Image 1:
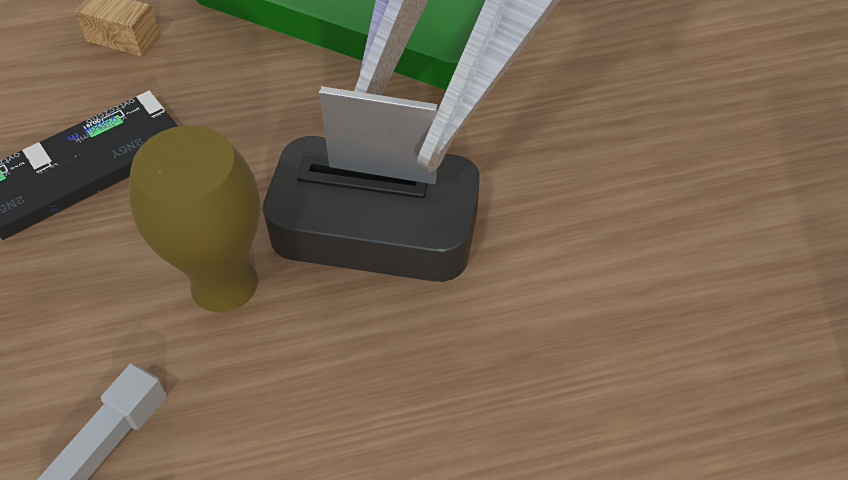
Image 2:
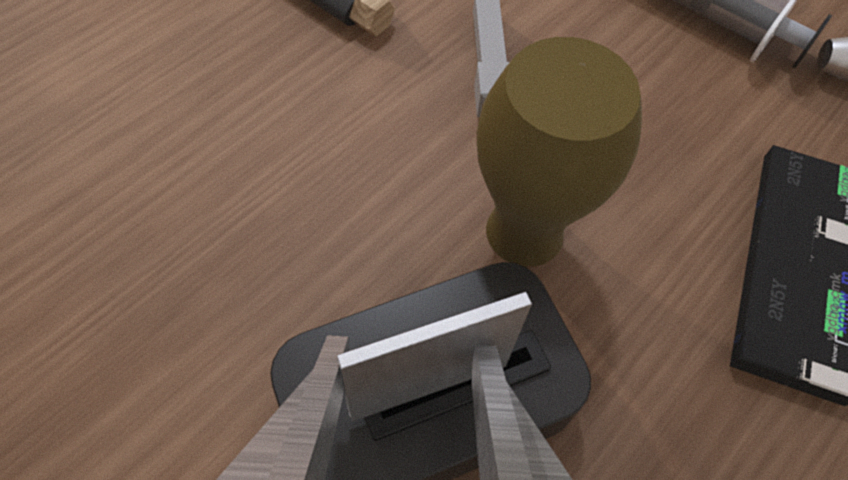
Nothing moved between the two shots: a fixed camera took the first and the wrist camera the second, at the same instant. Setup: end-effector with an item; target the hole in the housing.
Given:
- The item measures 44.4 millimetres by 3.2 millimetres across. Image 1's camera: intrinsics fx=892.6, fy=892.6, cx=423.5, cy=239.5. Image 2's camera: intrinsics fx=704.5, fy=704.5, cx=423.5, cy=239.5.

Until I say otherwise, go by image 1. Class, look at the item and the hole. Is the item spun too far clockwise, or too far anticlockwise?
clockwise
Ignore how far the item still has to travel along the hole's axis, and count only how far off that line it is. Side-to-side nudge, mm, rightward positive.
-8.1 mm
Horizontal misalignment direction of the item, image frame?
right
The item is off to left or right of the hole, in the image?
Right
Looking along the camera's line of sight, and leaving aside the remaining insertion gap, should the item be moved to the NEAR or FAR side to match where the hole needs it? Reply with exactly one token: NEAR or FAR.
FAR
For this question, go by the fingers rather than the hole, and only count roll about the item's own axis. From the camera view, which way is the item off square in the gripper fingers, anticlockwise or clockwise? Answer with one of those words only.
anticlockwise
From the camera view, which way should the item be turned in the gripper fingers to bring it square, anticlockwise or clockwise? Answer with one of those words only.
clockwise
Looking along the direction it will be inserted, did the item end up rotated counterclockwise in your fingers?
Yes
